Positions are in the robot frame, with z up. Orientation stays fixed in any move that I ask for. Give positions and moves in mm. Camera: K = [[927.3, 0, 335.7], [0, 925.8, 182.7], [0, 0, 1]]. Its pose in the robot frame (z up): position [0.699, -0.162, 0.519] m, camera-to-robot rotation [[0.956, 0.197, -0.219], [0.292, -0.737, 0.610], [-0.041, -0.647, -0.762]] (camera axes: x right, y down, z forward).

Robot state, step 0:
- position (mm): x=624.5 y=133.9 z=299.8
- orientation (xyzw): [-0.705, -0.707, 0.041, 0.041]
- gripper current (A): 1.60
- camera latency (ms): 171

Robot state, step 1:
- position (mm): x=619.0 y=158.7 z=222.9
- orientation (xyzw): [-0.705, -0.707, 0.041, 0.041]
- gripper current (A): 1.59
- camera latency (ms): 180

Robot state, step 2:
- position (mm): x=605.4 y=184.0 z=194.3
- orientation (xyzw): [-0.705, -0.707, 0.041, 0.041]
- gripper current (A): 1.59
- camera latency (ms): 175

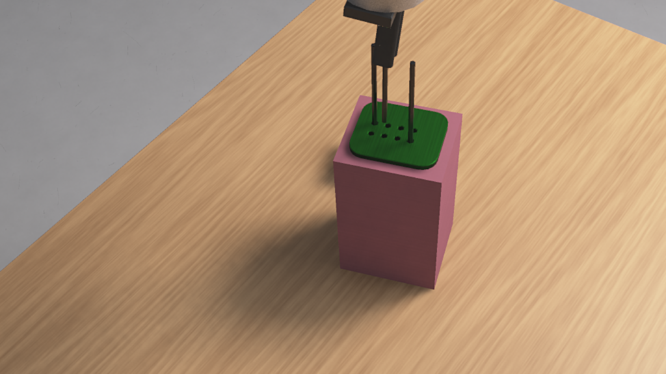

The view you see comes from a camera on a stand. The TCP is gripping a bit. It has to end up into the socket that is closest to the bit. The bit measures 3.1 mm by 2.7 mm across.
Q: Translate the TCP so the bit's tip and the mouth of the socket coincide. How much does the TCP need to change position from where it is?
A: x=0.0 y=-0.9 z=-10.2
